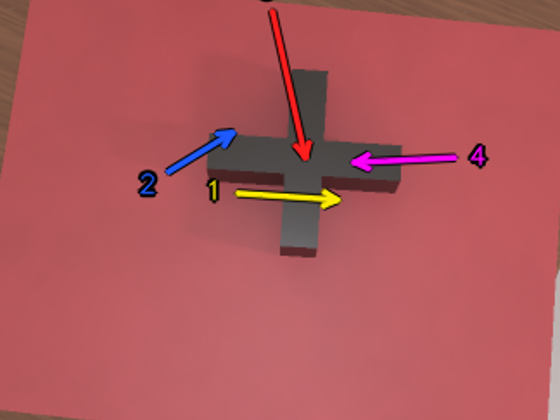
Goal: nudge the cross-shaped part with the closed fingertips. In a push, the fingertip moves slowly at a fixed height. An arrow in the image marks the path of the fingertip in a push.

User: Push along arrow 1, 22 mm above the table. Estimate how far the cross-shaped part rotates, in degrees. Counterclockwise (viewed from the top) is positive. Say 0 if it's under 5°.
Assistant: 32
